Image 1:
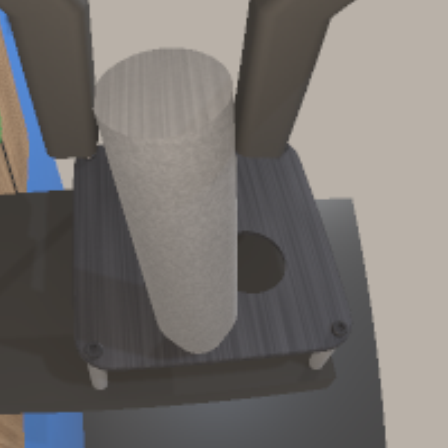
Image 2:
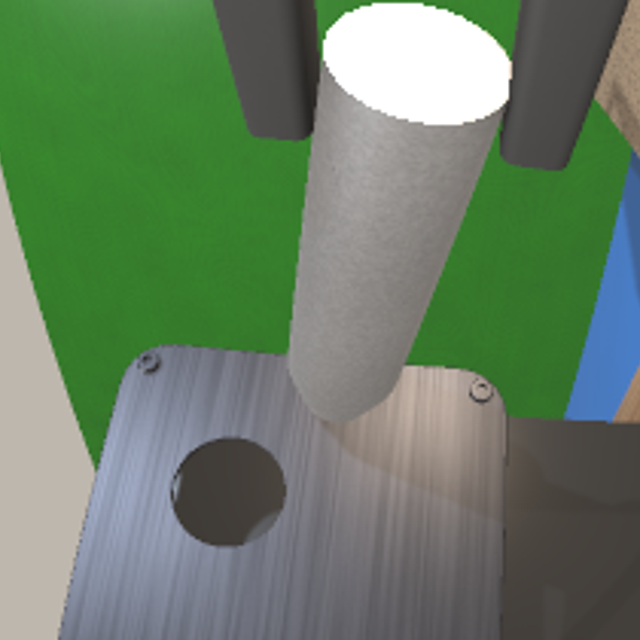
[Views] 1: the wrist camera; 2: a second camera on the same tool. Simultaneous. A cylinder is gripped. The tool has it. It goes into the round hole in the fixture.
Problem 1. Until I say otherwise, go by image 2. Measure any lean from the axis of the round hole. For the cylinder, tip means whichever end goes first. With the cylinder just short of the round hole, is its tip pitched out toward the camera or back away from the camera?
Back away from the camera
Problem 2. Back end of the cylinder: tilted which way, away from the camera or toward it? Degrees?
Toward the camera, 3°
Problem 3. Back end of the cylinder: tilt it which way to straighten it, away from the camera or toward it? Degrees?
Away from the camera, 3°
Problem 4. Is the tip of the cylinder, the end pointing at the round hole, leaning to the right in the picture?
No
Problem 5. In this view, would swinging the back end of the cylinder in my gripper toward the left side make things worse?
No
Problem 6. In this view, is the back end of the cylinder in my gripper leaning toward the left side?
No
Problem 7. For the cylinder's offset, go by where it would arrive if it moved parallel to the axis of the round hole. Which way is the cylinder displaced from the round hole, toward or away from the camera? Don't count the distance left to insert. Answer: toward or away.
away
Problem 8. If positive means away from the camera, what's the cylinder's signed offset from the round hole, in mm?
+13.0 mm
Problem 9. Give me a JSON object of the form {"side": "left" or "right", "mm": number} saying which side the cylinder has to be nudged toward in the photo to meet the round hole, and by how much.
{"side": "left", "mm": 26.5}
